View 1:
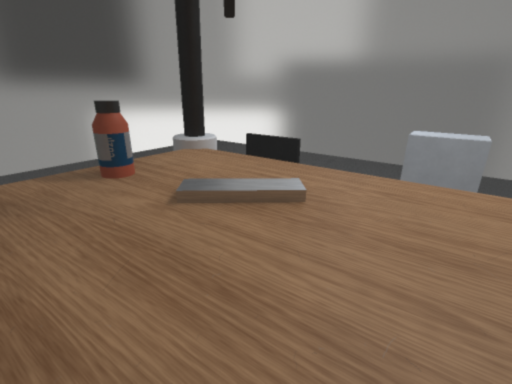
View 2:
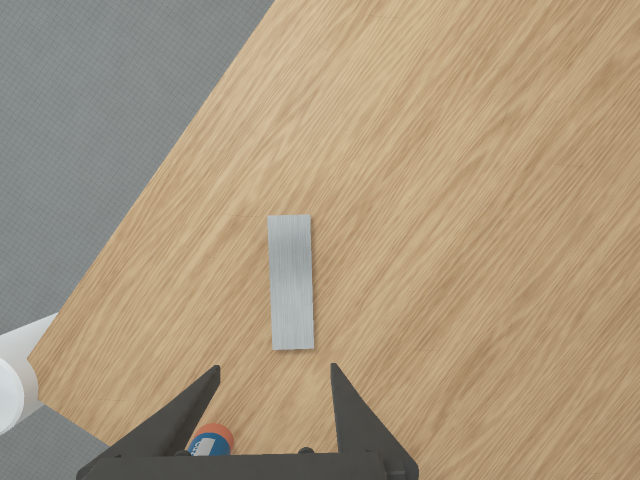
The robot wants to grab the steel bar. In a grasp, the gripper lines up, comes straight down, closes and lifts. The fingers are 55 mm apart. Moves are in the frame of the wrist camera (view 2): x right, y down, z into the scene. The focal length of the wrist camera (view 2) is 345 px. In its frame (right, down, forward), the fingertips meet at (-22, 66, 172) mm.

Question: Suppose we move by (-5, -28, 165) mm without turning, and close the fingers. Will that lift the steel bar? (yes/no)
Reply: yes

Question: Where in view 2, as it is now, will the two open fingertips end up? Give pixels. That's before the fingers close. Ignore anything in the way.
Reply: (263, 279) and (320, 278)
